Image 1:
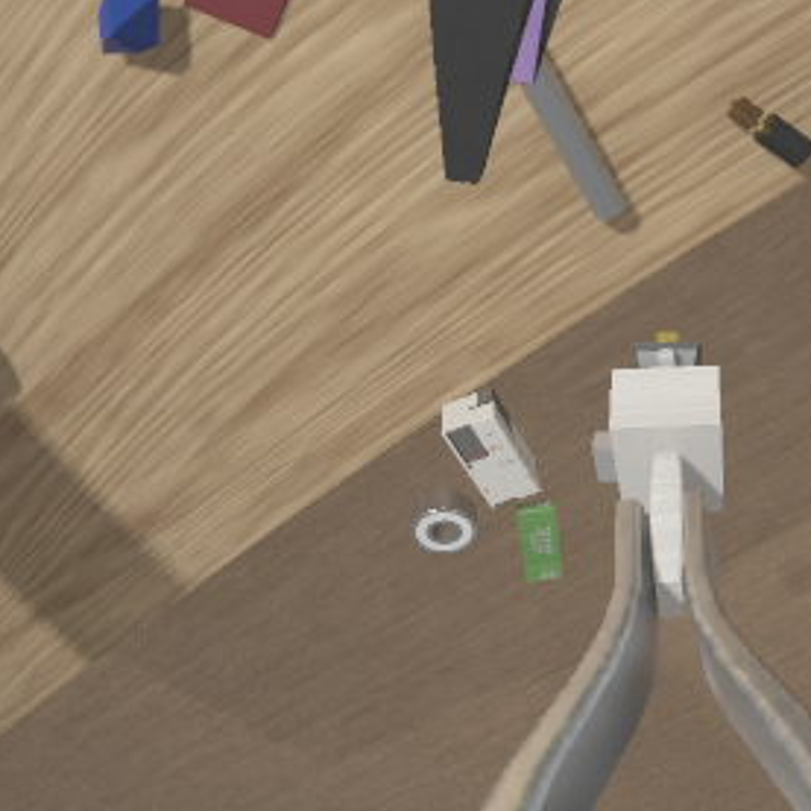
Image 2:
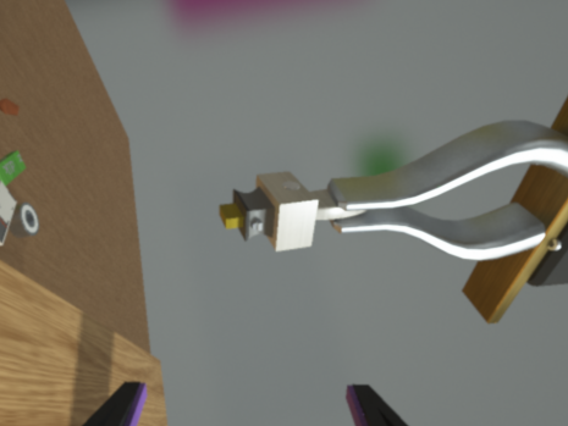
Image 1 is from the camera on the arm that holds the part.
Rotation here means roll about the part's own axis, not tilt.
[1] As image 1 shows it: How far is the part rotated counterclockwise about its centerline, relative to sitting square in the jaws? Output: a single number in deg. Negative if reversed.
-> -5
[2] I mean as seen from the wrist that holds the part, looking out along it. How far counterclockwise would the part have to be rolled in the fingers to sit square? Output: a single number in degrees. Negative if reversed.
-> 5
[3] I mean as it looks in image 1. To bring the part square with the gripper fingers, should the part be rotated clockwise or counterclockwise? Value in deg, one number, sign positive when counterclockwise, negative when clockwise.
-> 5
